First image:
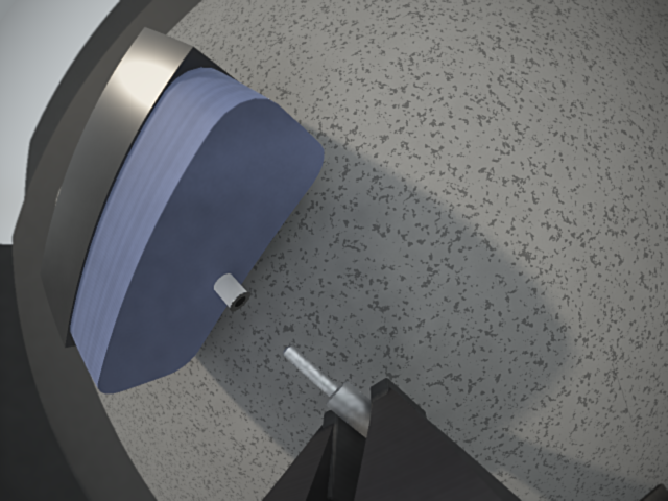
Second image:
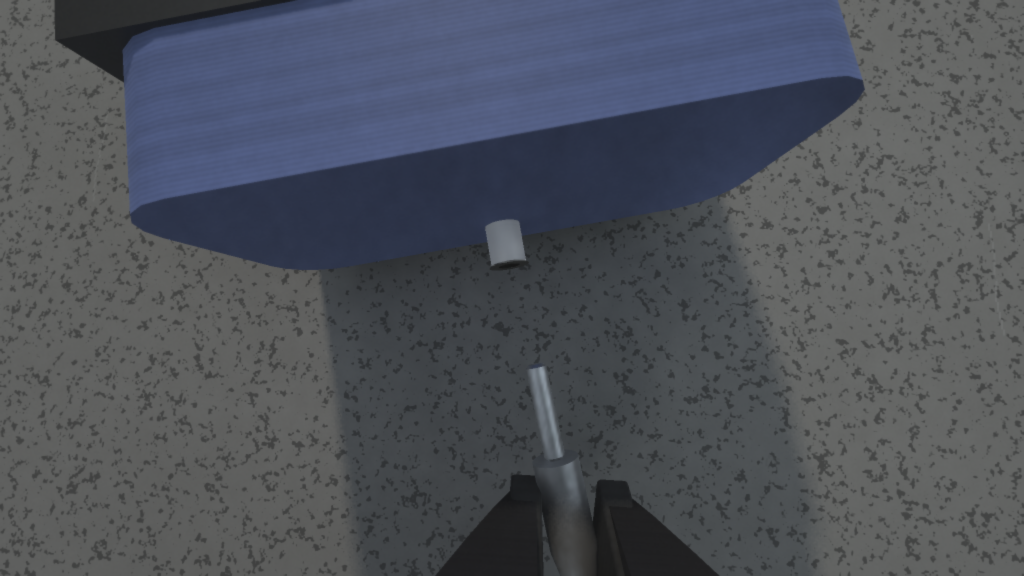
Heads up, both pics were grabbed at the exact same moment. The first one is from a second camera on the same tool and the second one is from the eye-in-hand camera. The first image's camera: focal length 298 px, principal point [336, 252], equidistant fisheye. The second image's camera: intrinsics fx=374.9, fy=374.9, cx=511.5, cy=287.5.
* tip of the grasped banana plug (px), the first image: [286, 348]
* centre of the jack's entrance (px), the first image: [240, 301]
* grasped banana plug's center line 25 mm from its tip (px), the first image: [355, 409]
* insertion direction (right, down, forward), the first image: [-0.73, -0.63, 0.26]
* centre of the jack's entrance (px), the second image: [509, 265]
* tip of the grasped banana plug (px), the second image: [535, 363]
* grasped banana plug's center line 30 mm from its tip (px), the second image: [568, 524]
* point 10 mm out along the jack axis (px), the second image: [517, 313]
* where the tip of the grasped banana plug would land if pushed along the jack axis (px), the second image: [517, 262]
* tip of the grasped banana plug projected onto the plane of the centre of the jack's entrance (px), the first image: [238, 298]
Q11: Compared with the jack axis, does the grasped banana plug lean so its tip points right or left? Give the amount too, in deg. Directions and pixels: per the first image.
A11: left, 2°
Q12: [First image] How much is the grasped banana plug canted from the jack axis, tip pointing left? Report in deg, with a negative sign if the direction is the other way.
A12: +2
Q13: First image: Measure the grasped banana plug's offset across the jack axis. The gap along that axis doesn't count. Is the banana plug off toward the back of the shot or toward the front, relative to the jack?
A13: Toward the front
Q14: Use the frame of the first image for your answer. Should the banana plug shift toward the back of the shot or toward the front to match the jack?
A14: Toward the back
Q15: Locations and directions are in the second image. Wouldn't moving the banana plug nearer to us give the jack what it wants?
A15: No
